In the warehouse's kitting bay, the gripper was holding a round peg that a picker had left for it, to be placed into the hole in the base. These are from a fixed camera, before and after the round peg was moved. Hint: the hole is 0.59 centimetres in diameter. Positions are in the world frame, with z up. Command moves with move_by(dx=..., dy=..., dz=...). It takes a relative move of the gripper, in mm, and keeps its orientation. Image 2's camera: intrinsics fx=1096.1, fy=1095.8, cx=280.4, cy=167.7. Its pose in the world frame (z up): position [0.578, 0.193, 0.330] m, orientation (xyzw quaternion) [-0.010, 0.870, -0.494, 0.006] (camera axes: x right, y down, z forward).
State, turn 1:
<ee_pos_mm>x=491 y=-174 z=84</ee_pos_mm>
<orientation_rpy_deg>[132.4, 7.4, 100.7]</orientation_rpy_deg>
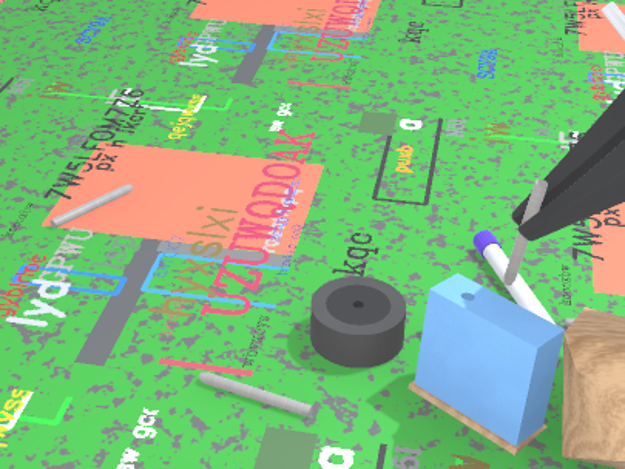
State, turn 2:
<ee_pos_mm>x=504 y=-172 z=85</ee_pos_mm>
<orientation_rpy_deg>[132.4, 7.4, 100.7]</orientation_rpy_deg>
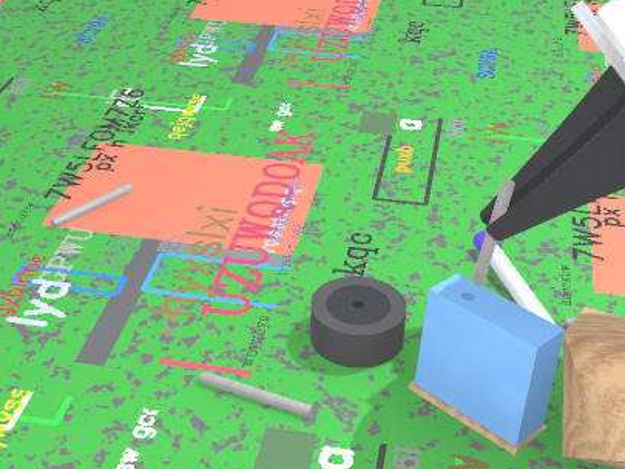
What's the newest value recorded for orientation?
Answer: [132.4, 7.4, 100.7]
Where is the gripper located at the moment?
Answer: x=504 y=-172 z=85
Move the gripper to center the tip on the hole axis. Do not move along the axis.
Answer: move_by(dx=3, dy=3, dz=0)
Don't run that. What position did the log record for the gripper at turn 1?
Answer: x=491 y=-174 z=84
